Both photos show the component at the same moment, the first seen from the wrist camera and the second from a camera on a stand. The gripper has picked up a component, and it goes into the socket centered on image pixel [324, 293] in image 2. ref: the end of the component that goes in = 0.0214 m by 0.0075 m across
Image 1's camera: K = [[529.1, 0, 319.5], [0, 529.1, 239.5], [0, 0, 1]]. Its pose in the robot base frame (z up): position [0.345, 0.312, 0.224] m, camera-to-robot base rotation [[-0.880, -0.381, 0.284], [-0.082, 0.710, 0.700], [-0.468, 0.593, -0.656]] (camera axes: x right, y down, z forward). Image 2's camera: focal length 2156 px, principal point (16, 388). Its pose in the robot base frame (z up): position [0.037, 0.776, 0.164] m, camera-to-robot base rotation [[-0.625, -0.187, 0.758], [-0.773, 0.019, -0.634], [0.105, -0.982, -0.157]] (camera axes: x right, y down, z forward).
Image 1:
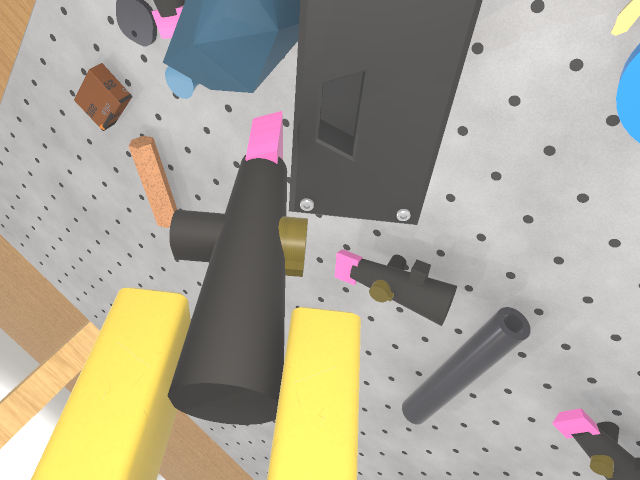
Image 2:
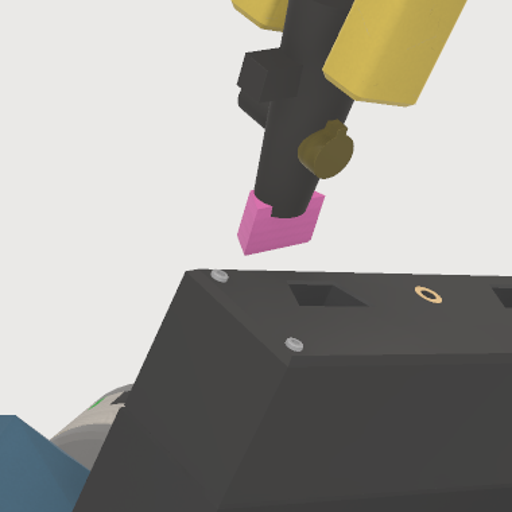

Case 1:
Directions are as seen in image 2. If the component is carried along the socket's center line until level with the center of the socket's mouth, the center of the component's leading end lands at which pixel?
(261, 254)

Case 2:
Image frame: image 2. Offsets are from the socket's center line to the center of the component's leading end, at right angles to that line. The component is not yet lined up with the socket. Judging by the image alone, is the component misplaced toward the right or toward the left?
Toward the left

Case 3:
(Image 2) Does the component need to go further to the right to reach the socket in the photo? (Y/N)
Y

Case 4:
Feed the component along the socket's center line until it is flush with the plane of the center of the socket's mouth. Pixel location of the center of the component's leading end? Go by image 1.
(270, 130)

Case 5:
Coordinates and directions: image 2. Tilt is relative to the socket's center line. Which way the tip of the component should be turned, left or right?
It should be turned to the left.

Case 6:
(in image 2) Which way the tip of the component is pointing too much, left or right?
It points too much to the right.

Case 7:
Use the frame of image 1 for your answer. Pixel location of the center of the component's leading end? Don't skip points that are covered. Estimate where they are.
(268, 138)

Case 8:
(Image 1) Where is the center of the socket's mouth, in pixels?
(339, 116)

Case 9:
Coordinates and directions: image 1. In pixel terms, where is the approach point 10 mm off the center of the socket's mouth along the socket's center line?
(337, 137)

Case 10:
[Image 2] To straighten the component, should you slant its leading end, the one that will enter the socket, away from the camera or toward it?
toward

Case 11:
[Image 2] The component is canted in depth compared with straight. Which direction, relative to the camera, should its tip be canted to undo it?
Toward the camera

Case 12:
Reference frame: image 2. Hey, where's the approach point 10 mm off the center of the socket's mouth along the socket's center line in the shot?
(341, 258)

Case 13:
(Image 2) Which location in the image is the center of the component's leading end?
(267, 241)

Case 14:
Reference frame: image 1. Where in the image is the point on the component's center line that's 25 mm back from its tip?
(256, 215)

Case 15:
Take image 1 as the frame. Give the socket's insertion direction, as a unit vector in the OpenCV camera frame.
[0.07, -0.70, 0.71]

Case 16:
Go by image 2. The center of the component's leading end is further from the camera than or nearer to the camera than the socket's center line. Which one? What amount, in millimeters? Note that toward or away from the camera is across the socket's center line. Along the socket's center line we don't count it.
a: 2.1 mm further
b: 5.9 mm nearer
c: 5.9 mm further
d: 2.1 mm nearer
c

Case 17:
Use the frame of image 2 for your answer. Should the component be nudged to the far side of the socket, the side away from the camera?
No

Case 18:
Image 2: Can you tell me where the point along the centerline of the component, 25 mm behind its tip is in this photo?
(294, 154)
